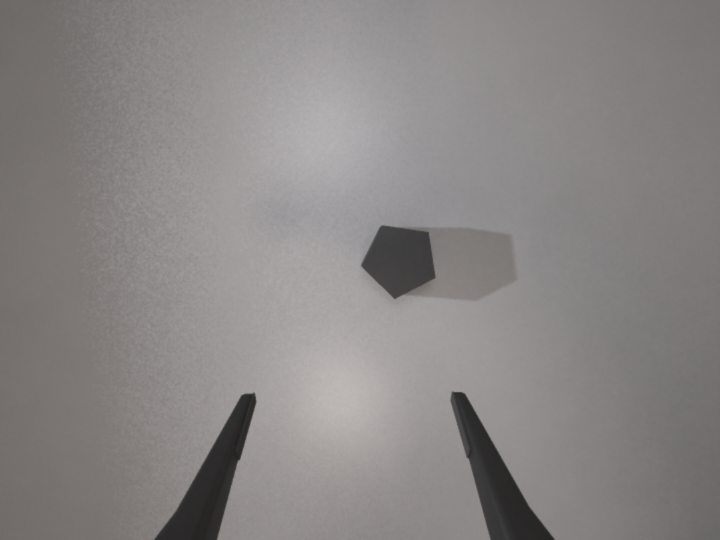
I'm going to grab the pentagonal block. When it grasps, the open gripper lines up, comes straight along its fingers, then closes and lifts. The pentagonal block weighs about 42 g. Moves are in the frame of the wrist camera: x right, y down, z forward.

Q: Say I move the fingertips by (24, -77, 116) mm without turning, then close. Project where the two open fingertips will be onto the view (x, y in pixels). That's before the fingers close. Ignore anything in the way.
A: (335, 234) and (445, 234)

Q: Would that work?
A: Yes.

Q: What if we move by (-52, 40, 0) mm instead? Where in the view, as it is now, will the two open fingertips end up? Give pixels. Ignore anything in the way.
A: (128, 495) and (324, 493)

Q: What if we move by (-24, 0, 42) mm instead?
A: (231, 369) and (384, 368)

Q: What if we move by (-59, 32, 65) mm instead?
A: (184, 413) and (321, 412)
